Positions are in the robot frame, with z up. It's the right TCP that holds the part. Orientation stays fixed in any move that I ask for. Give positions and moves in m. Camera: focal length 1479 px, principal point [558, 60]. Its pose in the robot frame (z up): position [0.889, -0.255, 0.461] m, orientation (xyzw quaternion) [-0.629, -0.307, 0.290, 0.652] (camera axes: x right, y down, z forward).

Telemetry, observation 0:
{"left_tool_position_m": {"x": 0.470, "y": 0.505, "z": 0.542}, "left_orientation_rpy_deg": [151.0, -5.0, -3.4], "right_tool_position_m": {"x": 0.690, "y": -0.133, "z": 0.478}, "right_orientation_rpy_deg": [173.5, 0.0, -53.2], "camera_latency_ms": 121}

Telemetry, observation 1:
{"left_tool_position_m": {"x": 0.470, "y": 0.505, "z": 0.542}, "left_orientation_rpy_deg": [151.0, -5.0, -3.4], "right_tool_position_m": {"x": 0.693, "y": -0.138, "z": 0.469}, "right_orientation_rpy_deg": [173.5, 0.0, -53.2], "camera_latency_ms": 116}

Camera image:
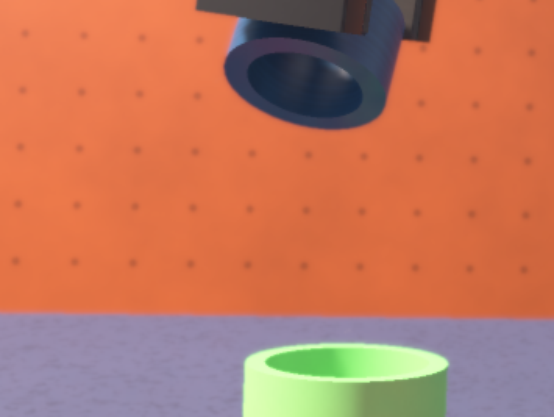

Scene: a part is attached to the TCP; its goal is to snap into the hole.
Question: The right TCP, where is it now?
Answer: {"x": 0.693, "y": -0.138, "z": 0.469}

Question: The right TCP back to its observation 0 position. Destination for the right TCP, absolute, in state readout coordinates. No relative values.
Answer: {"x": 0.690, "y": -0.133, "z": 0.478}

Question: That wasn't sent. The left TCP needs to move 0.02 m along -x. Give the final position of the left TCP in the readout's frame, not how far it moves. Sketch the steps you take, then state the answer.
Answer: Now at {"x": 0.470, "y": 0.505, "z": 0.542}
Move by {"x": -0.020, "y": 0.000, "z": 0.000}
x: 0.470 - 0.020 = 0.450
y: 0.505 + 0.000 = 0.505
z: 0.542 + 0.000 = 0.542
So: {"x": 0.450, "y": 0.505, "z": 0.542}
